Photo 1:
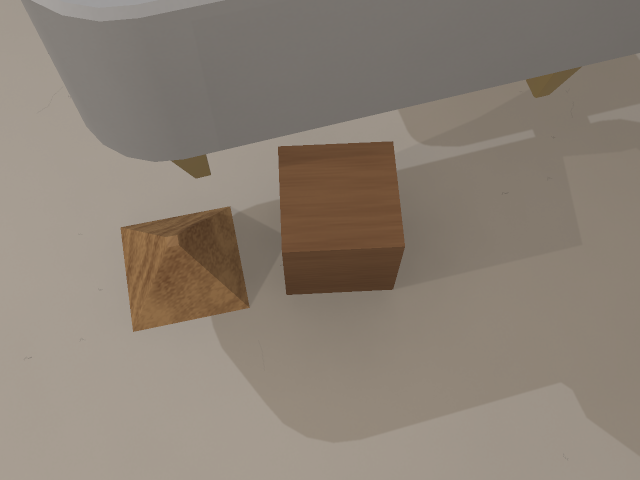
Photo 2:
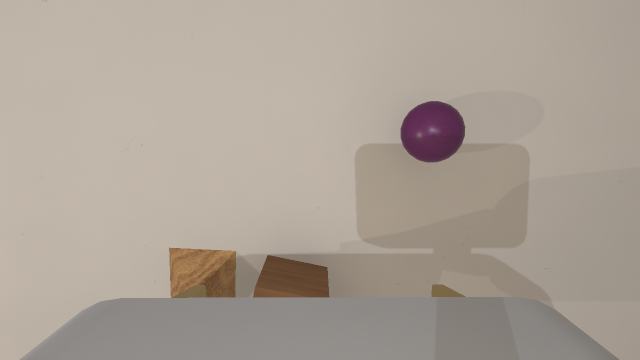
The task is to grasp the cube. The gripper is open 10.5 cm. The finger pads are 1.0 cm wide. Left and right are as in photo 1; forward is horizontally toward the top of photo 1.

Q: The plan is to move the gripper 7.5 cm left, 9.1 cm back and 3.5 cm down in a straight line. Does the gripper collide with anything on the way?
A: Yes
